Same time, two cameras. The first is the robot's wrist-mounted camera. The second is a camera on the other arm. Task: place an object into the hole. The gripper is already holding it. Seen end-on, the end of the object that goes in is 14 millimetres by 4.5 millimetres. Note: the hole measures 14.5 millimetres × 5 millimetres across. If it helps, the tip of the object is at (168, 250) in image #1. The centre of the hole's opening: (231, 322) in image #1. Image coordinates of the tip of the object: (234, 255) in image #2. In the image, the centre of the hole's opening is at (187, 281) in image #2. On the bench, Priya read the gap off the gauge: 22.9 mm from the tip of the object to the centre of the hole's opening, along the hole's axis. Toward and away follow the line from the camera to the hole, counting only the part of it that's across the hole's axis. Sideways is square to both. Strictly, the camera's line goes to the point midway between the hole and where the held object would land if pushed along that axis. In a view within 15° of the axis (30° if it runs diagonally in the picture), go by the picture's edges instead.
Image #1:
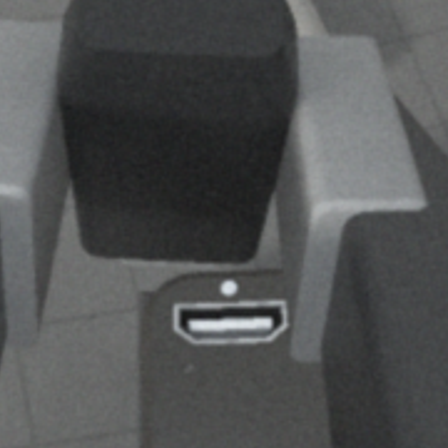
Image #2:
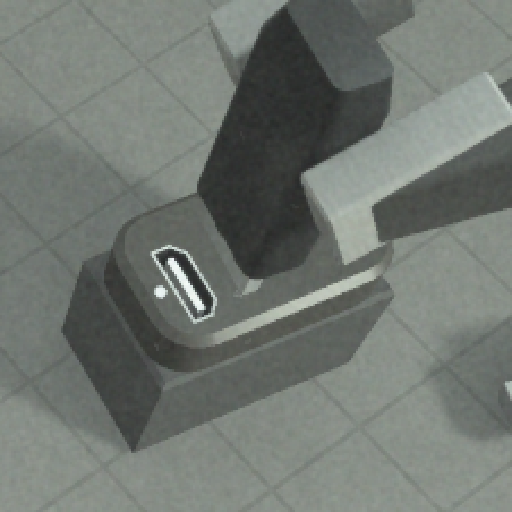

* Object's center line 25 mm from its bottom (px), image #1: (173, 159)
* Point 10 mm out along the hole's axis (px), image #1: (236, 301)
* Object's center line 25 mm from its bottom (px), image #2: (280, 159)
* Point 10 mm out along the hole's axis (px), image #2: (200, 250)
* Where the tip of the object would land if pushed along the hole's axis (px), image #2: (199, 328)
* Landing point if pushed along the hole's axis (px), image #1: (165, 307)
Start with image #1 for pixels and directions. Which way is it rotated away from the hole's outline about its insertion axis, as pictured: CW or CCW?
CW
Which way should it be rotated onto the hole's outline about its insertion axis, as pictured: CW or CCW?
CCW
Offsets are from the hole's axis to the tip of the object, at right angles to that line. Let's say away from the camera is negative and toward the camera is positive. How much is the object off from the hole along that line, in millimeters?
-1.0 mm
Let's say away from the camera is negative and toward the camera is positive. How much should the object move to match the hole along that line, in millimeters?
+1.0 mm
